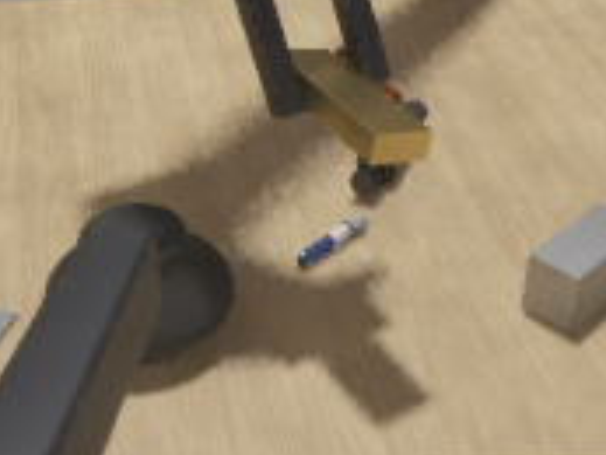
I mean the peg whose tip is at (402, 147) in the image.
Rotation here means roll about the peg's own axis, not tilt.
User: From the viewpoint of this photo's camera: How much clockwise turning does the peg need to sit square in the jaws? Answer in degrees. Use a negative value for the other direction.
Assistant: -17
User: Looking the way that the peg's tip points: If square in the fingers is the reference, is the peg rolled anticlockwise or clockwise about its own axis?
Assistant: Anticlockwise
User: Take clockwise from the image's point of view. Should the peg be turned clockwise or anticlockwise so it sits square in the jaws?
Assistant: Anticlockwise
